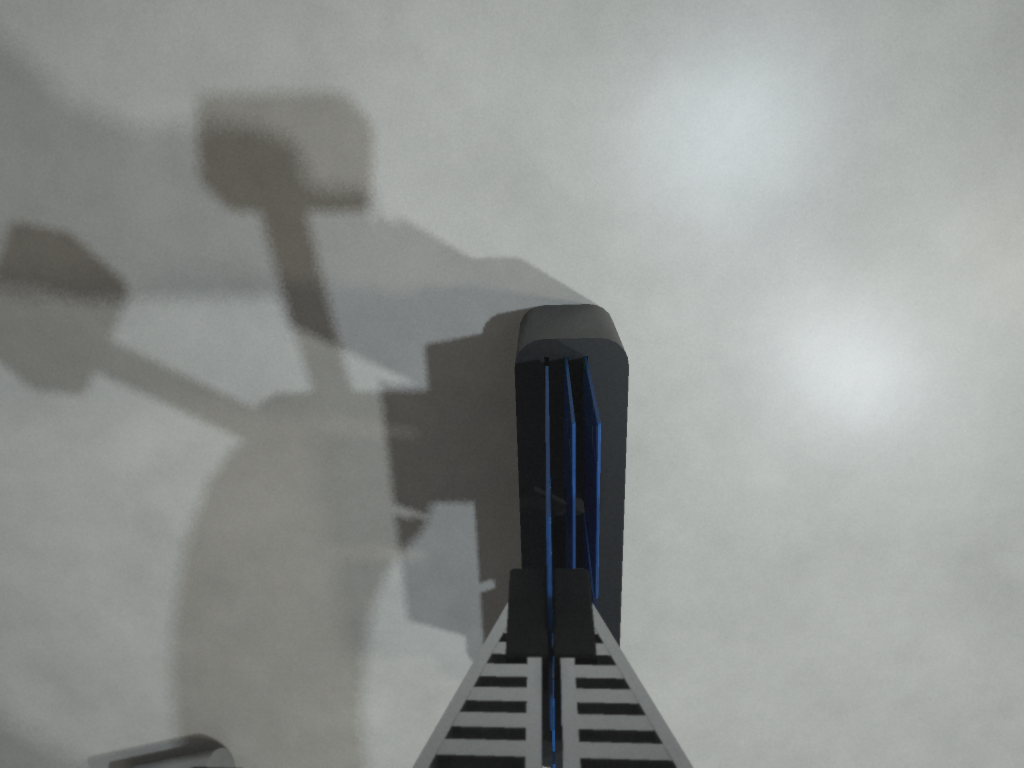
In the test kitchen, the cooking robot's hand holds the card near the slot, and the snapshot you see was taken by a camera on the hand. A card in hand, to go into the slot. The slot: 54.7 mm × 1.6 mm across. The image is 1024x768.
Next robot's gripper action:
It's lined up and straight, so guide it straight in.
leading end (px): (548, 442)
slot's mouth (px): (547, 432)
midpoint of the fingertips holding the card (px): (549, 585)
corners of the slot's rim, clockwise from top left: (544, 359), (549, 359), (551, 499), (546, 499)
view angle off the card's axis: 26°
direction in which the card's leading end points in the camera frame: [0.07, -0.35, 0.93]
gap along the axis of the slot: 0.80 cm
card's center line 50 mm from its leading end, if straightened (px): (550, 529)
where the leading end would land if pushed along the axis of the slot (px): (548, 432)
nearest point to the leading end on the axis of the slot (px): (548, 442)
